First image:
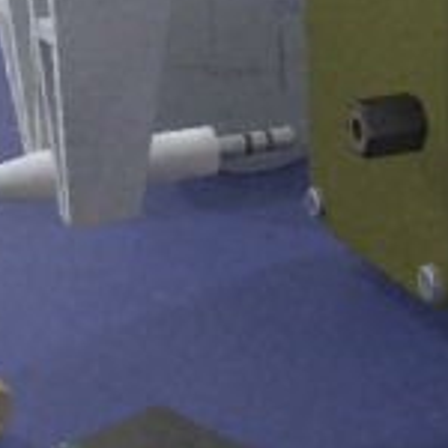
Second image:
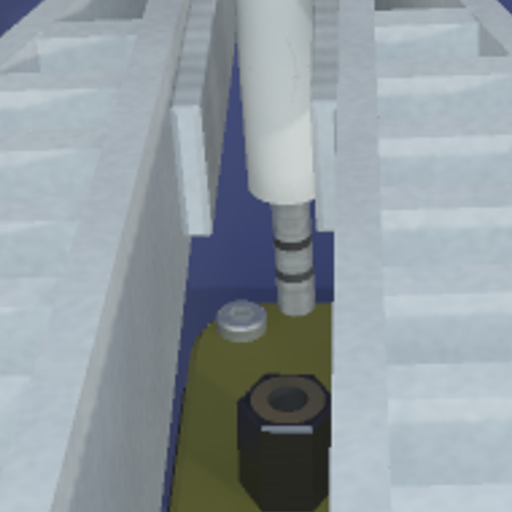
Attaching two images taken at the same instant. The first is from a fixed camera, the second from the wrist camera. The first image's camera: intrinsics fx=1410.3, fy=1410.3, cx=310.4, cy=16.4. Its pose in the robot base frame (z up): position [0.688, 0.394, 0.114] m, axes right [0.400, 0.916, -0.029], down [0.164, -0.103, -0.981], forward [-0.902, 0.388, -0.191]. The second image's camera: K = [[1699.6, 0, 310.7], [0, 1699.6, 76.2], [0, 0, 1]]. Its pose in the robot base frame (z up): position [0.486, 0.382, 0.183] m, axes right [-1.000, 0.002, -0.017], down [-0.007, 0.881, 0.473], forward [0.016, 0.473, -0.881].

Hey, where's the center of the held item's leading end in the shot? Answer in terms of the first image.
[293, 137]
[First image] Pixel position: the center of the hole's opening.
[357, 130]
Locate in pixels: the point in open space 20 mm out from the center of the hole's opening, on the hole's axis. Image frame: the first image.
[240, 147]
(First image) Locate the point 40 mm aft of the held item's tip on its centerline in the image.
[45, 176]
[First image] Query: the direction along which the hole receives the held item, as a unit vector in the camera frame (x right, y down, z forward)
[0.92, -0.10, 0.39]
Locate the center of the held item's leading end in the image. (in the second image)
[297, 309]
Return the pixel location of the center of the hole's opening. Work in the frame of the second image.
[287, 399]
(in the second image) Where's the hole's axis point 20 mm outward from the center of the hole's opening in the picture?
[286, 225]
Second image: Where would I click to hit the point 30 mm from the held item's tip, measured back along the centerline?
[278, 23]
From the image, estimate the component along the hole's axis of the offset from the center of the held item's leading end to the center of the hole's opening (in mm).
11 mm
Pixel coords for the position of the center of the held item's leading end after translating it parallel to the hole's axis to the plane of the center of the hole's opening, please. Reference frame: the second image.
[297, 399]
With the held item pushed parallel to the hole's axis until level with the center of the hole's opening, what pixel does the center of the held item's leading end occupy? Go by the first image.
[354, 128]
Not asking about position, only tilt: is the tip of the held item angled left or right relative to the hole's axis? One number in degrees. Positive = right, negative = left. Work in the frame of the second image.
2.7
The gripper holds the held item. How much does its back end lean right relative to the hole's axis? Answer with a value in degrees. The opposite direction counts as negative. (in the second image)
-2.7
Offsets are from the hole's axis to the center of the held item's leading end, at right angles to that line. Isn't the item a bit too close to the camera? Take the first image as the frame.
No
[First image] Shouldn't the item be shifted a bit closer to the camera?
Yes
